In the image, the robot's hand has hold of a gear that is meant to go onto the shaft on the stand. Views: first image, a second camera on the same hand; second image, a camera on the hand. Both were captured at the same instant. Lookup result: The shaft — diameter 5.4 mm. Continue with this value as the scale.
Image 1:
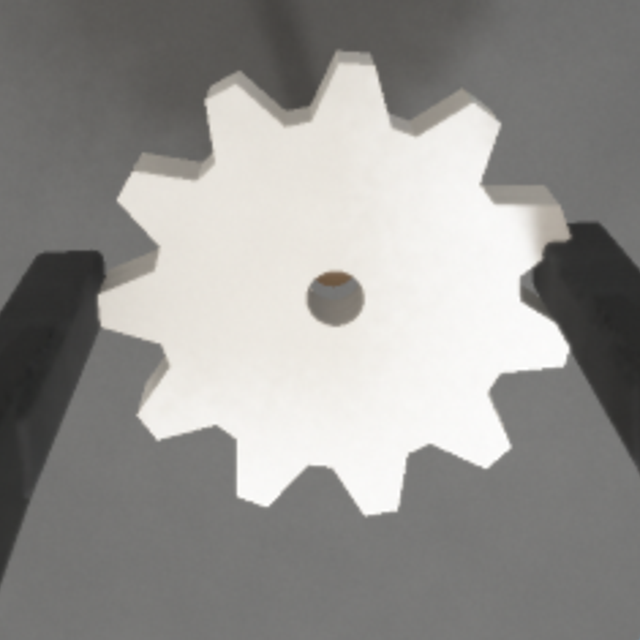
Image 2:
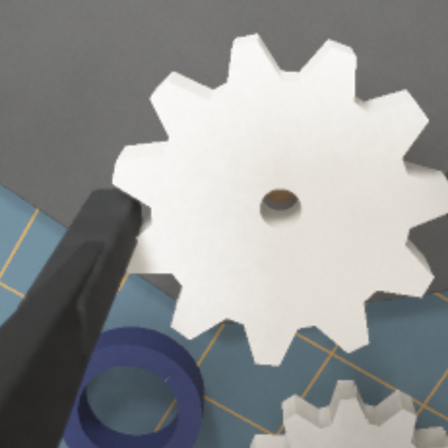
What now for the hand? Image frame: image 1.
It's lined up and straight, so slide it straight on.
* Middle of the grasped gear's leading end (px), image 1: [333, 273]
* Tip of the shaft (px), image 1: [333, 267]
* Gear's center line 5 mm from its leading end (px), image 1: [334, 289]
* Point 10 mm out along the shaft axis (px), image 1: [336, 299]
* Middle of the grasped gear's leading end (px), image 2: [280, 191]
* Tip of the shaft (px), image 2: [279, 189]
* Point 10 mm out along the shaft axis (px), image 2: [280, 211]
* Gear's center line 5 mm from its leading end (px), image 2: [280, 202]
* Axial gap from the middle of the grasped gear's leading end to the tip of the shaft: 1.5 mm
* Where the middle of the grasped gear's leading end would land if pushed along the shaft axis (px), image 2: [279, 188]
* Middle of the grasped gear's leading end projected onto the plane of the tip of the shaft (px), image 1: [332, 268]
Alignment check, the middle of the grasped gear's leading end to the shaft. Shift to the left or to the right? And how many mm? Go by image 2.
0.0 mm
